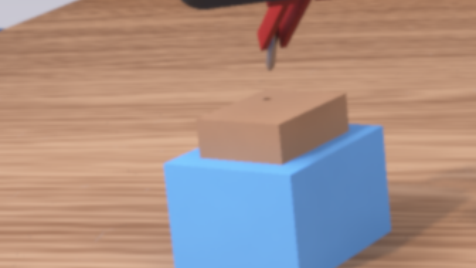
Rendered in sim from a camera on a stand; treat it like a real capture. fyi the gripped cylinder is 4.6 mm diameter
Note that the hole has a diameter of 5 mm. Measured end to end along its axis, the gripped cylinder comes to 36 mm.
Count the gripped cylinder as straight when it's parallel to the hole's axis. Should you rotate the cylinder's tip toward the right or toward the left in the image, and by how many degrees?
Toward the right, 11°
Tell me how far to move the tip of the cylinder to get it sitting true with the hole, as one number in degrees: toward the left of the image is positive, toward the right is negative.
-11°
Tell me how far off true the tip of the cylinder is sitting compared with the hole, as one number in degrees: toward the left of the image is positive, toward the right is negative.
11°
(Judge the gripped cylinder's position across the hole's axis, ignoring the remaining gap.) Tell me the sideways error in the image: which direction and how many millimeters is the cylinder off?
Right, 2.0 mm
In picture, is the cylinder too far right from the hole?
Yes
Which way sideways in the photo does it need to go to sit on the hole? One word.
left
